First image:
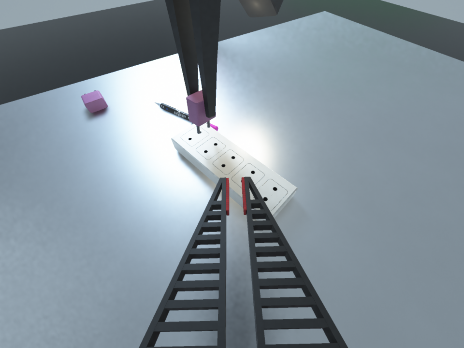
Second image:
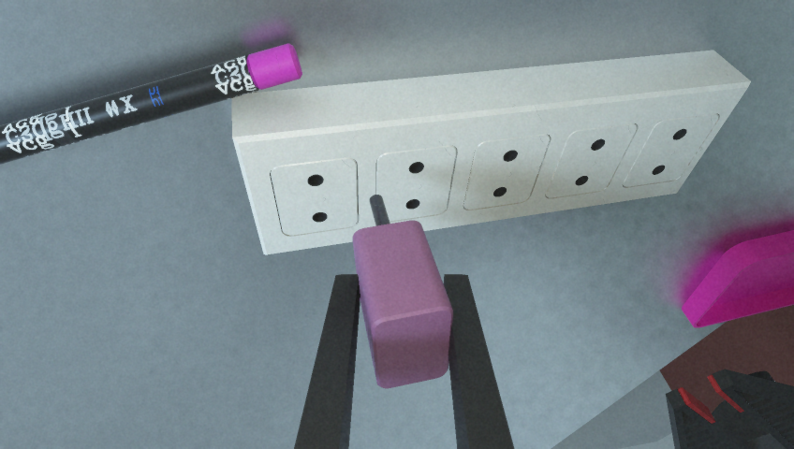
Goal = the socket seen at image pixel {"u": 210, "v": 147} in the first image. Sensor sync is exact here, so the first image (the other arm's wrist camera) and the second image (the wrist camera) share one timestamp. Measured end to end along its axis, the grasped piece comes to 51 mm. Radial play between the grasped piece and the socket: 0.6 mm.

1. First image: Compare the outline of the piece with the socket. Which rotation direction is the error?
Counterclockwise
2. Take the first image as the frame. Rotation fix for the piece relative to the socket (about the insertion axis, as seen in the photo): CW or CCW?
CW
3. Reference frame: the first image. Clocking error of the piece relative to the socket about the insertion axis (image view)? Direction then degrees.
CCW 2 deg
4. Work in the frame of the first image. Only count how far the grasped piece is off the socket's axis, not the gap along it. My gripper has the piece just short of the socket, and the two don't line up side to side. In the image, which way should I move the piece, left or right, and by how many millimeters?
Right, 5.4 mm
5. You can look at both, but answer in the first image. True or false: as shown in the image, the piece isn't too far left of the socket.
False
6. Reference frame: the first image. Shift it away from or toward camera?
Toward
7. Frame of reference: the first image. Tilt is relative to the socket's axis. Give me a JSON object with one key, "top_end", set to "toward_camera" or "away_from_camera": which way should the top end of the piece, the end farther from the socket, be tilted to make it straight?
{"top_end": "toward_camera"}
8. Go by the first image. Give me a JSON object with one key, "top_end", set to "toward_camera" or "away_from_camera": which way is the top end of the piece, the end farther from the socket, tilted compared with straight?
{"top_end": "away_from_camera"}
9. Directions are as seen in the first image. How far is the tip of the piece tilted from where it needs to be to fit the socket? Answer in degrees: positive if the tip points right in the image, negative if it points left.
-5°
